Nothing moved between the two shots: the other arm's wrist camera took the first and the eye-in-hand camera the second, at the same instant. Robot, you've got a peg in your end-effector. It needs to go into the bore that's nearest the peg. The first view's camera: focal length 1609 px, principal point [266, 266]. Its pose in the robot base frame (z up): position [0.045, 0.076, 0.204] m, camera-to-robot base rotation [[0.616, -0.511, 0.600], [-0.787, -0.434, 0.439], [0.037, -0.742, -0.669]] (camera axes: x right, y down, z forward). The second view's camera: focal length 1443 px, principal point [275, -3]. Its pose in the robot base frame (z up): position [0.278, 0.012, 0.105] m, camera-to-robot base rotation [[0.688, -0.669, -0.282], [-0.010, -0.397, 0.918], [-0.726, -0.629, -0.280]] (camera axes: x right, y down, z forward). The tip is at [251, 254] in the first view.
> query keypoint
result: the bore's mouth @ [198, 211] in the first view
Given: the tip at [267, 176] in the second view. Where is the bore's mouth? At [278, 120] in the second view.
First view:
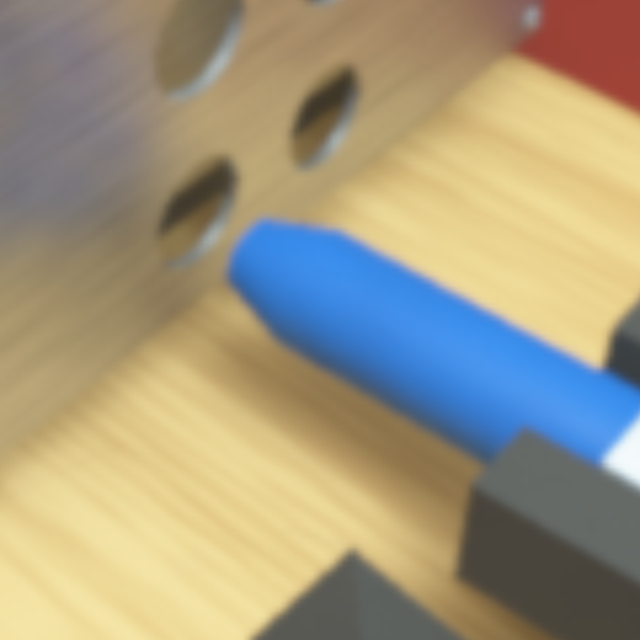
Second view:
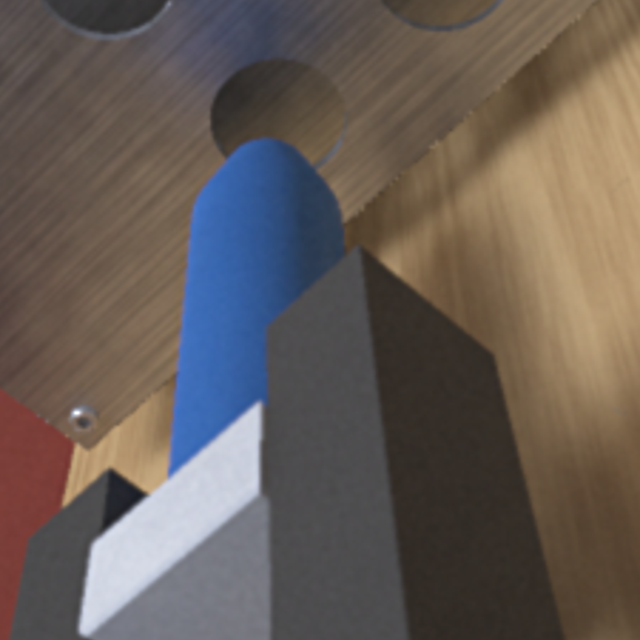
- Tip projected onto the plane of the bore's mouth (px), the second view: [267, 131]
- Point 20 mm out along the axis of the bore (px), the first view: [293, 264]
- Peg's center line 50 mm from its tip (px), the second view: [266, 407]
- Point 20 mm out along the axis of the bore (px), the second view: [278, 189]
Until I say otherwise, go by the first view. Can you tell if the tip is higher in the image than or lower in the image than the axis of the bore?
Lower
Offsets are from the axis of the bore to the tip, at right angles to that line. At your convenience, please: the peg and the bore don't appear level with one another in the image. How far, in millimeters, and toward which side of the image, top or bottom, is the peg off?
Toward the bottom, 1.9 mm
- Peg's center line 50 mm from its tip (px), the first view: [513, 402]
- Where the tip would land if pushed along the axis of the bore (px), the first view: [189, 219]
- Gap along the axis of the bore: 13.4 mm
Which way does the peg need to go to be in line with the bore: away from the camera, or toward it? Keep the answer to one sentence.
It needs to go away from the camera.
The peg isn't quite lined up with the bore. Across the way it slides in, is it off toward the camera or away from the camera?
toward
